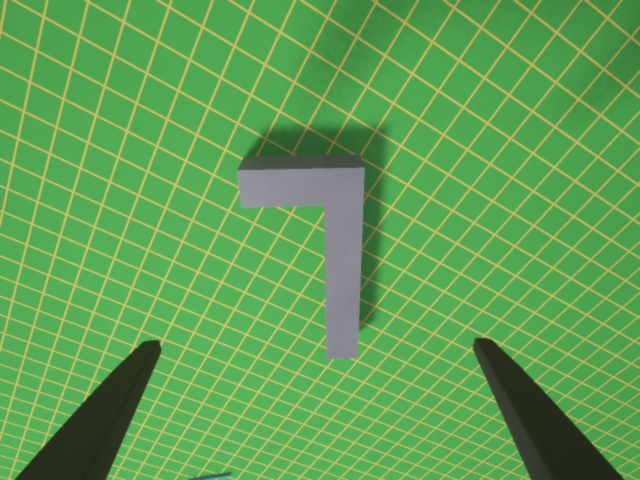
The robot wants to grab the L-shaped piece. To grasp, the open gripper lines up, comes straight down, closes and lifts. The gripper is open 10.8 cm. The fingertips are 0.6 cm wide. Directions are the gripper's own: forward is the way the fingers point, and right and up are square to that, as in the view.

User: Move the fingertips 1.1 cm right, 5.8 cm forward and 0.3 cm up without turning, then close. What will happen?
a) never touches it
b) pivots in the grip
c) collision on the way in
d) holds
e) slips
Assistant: a
